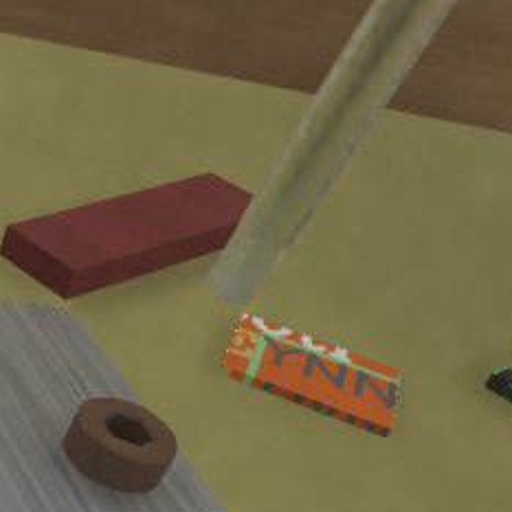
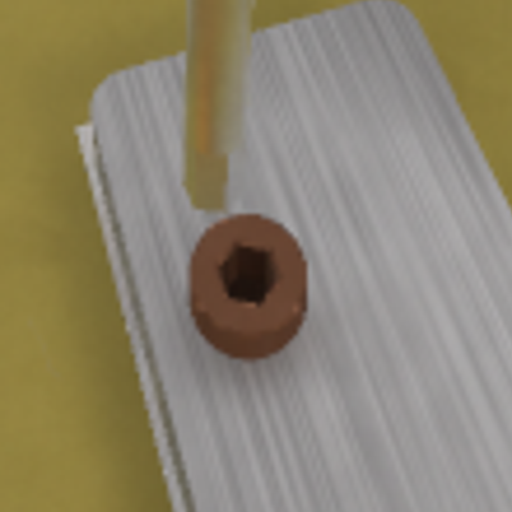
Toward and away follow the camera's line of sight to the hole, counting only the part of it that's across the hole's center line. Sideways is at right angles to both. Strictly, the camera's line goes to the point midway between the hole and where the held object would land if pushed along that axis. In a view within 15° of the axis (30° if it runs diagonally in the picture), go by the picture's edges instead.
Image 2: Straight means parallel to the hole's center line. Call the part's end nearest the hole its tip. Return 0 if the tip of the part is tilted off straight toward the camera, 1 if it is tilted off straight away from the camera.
0
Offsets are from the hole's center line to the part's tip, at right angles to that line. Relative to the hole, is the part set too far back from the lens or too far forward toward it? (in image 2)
Too far forward toward the lens, 3 mm.
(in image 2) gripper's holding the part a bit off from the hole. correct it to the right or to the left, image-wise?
to the right
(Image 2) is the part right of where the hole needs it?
no
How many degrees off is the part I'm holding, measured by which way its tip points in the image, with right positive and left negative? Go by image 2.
-2°
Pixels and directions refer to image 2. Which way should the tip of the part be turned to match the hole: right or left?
Right
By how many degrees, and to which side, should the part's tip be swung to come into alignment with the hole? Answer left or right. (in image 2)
2 degrees, right
